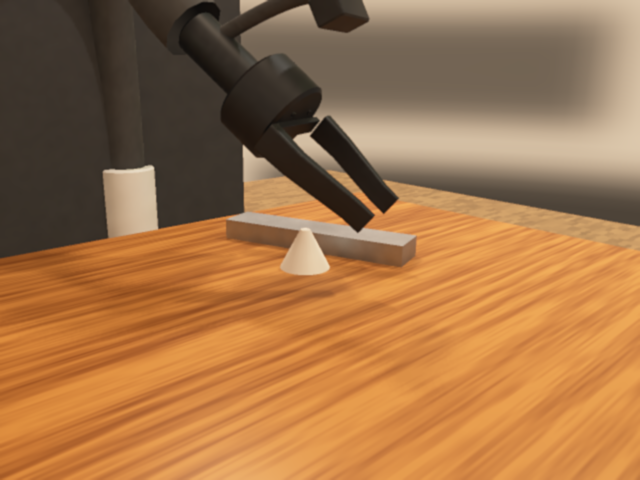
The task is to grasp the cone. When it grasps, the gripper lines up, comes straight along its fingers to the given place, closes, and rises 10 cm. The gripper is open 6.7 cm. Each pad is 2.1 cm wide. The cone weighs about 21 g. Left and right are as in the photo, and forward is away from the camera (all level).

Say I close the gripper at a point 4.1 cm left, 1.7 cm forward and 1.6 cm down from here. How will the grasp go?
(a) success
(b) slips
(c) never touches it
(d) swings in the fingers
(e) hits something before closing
c
